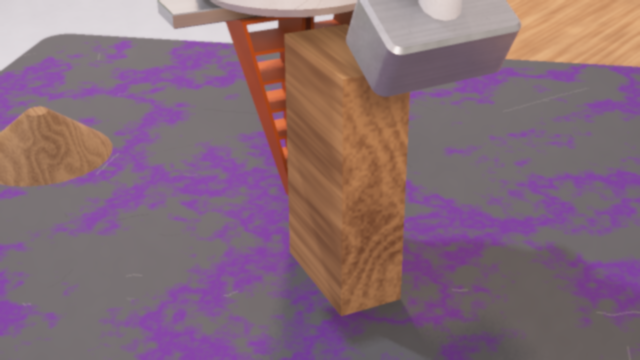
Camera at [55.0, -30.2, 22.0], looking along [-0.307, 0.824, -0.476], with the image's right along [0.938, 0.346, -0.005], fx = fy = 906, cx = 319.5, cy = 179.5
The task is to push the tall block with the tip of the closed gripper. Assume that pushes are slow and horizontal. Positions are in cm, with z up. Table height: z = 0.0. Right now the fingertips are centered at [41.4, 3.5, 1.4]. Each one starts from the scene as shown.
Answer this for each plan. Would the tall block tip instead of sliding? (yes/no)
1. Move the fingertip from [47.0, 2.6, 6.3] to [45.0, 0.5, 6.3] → yes
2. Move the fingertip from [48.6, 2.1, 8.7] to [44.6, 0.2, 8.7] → yes
